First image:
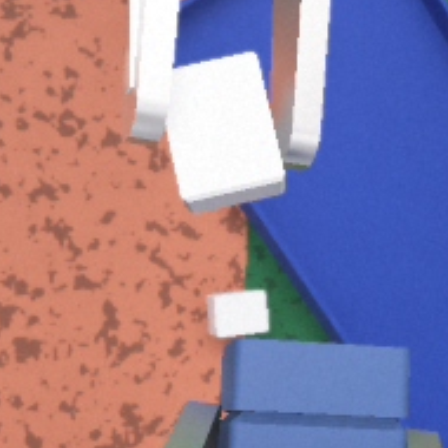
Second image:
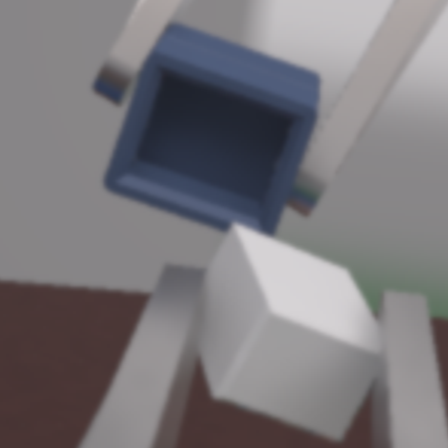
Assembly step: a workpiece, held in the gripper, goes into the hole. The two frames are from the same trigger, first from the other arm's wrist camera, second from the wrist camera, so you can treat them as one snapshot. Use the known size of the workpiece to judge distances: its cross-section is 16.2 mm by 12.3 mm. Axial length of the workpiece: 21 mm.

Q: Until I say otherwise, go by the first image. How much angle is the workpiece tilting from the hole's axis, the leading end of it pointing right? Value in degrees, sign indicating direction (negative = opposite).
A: 16

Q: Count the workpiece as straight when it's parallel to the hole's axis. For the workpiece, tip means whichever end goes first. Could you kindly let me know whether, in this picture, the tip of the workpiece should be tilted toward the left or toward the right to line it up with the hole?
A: The tip should be tilted toward the left.

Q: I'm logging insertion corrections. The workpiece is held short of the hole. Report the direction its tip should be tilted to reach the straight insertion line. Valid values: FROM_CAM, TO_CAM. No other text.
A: TO_CAM

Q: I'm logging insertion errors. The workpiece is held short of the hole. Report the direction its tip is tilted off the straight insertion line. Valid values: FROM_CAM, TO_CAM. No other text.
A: FROM_CAM

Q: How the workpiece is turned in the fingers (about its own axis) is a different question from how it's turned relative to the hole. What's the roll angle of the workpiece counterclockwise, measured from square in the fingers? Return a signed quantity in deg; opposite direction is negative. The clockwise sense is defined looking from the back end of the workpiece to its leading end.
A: -23

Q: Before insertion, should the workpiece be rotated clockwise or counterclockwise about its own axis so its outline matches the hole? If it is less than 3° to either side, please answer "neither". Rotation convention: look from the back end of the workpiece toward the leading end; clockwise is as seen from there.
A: counterclockwise

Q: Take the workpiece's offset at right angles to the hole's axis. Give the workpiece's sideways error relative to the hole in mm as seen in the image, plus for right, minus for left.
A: -13 mm

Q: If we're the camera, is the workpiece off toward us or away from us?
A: away from us
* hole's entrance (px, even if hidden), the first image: (312, 348)
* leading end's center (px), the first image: (236, 198)
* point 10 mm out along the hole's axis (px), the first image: (315, 283)
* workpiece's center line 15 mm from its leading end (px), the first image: (216, 109)
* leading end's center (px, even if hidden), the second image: (265, 286)
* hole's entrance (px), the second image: (209, 149)
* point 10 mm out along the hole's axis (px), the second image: (202, 170)
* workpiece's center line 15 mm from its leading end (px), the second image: (293, 347)
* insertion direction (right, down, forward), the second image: [0.01, -0.17, 0.99]
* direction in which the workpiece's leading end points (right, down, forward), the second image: [-0.26, -0.26, 0.93]
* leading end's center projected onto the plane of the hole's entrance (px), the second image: (276, 222)
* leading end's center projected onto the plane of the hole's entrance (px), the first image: (226, 346)

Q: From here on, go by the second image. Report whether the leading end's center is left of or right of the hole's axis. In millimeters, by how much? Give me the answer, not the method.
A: 12 mm right

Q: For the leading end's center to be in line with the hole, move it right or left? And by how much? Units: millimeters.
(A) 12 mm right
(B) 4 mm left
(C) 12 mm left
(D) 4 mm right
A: C

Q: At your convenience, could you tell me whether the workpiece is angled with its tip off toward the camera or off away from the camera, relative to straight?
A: Toward

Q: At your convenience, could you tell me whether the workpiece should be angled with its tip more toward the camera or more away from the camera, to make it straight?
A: Away
